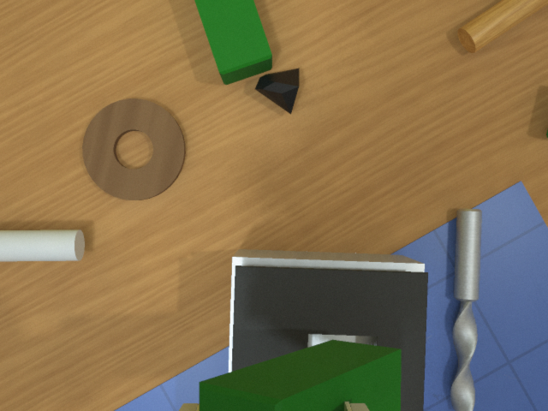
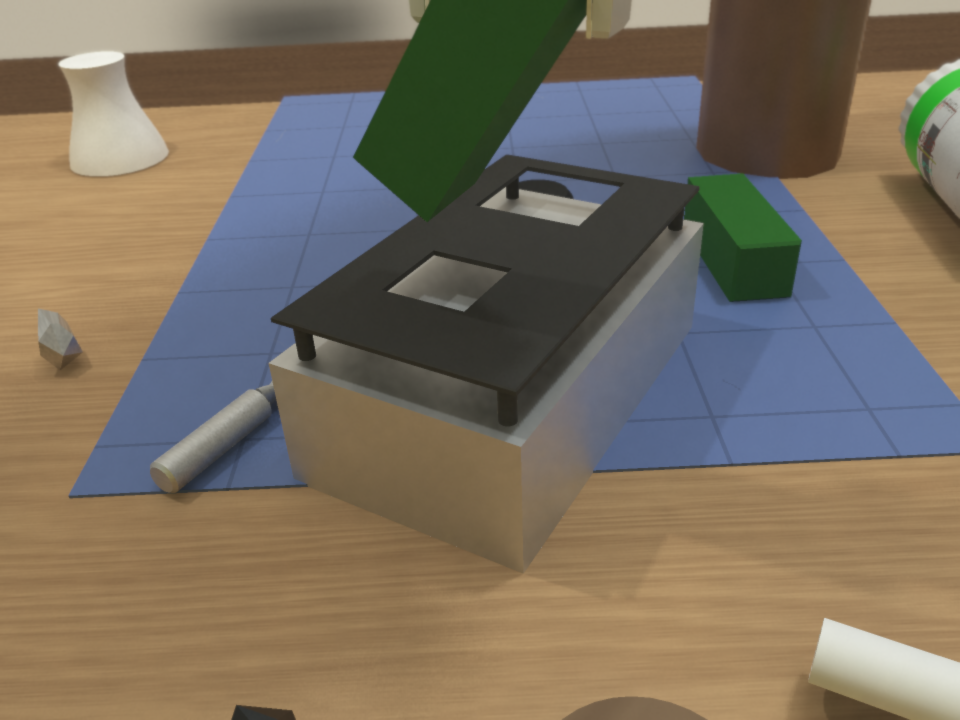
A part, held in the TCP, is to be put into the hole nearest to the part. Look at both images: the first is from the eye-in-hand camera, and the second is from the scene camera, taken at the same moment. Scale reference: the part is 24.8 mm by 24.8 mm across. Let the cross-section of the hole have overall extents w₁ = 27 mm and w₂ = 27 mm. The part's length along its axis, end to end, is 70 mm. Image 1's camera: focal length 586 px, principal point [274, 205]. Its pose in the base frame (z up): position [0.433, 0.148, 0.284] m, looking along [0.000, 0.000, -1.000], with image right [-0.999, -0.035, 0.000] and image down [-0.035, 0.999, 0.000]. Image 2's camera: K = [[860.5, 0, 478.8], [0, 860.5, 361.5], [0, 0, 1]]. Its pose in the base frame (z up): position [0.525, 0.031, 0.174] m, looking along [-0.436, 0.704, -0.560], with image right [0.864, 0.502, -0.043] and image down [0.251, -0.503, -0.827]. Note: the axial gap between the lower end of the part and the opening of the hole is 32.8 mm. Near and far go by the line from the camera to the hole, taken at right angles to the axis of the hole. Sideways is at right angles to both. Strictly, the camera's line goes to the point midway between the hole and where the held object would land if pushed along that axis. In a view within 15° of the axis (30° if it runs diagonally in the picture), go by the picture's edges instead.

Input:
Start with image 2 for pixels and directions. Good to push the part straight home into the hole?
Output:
No. Swing the part's tail end 28 degrees left and 22 degrees away from the camera, pivoting on its tip. Twist it 2 degrees clockwise, as seen from its tail end. Move the part 6.8 mm right and 2.2 mm away from the camera. Then guide it straight in.

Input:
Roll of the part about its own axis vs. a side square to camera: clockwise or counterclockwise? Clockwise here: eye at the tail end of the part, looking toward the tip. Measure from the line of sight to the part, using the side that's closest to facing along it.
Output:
clockwise
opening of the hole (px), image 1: [341, 370]
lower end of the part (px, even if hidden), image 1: [366, 381]
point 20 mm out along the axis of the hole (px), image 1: [348, 385]
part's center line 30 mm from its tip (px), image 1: [321, 403]
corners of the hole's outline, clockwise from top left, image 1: [308, 334], [377, 336], [375, 406], [305, 403]
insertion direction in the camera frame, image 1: [0.00, 0.00, 1.00]
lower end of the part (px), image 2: [414, 174]
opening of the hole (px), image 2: [447, 279]
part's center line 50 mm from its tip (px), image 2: [505, 17]
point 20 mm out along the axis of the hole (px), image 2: [443, 214]
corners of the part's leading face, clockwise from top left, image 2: [357, 161], [405, 130], [467, 185], [424, 220]
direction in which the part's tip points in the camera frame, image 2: [-0.45, 0.53, 0.72]
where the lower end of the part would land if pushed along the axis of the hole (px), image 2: [424, 284]
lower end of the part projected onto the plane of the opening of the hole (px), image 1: [353, 355]

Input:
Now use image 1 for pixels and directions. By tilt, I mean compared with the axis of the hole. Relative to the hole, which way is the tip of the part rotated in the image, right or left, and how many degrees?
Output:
Right, 30 degrees

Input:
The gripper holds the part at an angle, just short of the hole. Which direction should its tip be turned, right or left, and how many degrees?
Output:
Left, 30 degrees

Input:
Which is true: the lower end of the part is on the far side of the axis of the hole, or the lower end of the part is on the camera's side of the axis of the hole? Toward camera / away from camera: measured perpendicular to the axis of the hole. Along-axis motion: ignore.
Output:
camera's side

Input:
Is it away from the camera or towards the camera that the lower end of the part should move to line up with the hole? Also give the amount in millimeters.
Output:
away, 3.1 mm

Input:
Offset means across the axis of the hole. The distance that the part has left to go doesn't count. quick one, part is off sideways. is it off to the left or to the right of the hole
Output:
to the right

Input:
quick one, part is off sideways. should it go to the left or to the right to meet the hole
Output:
to the left
